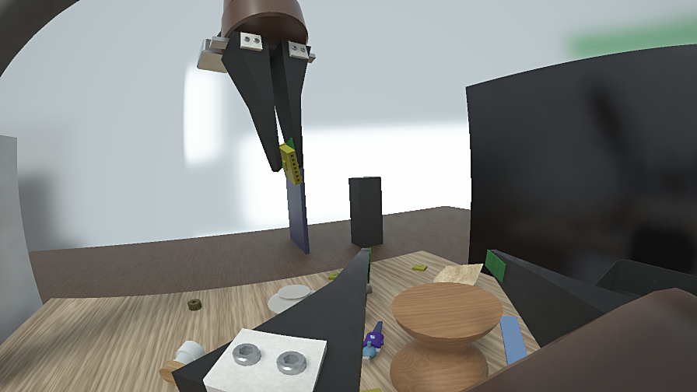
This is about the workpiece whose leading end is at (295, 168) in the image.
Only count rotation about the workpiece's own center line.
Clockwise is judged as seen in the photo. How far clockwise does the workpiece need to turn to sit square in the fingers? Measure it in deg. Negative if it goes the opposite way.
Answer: 22

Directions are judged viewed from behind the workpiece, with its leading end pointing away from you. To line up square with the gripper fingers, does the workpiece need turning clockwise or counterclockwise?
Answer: Counterclockwise
